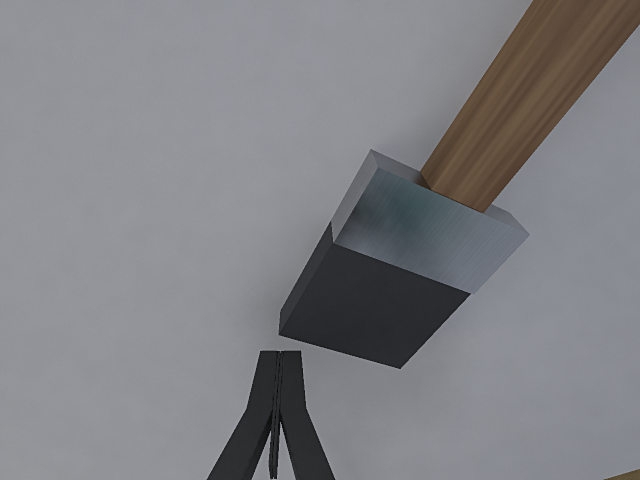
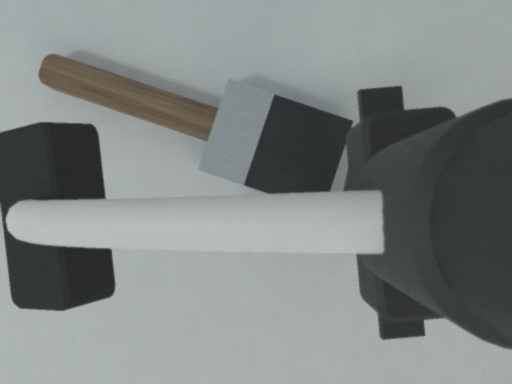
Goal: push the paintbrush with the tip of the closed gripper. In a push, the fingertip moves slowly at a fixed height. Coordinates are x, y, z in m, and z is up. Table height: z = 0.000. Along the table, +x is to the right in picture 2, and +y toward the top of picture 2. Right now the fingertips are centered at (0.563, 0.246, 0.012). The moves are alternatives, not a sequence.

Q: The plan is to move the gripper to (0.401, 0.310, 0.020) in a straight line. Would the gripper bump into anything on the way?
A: No

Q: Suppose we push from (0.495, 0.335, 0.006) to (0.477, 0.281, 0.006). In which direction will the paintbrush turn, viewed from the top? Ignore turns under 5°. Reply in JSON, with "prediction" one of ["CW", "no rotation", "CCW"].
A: {"prediction": "CCW"}

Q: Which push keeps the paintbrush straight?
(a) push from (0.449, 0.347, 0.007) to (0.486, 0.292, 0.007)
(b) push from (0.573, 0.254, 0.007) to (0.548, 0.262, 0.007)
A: (b)
